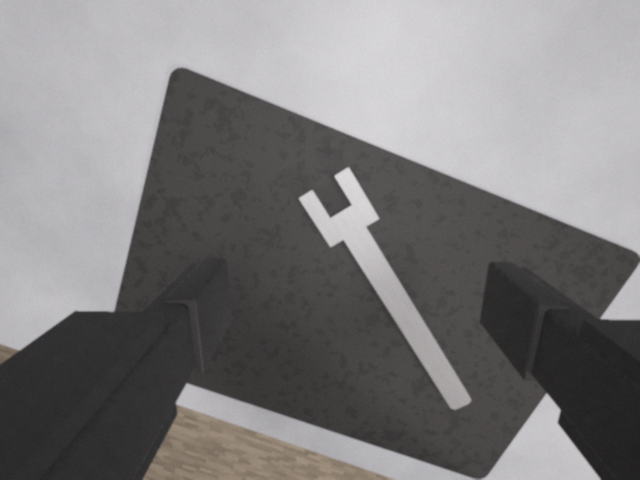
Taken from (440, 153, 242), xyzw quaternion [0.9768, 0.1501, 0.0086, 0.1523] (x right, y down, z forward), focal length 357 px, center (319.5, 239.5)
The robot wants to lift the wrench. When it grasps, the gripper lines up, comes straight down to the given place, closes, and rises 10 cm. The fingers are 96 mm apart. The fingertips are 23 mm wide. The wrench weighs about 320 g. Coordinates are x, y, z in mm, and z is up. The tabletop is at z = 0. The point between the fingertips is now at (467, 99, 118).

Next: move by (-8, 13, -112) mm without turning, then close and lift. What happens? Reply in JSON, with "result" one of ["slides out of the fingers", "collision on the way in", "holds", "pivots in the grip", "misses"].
{"result": "pivots in the grip"}

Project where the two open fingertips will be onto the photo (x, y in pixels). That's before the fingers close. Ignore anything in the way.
(267, 196) and (411, 197)

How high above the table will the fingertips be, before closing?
6 mm

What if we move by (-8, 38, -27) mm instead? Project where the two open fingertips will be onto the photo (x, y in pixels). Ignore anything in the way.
(249, 178) and (479, 180)

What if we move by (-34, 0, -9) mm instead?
(153, 256) and (394, 259)
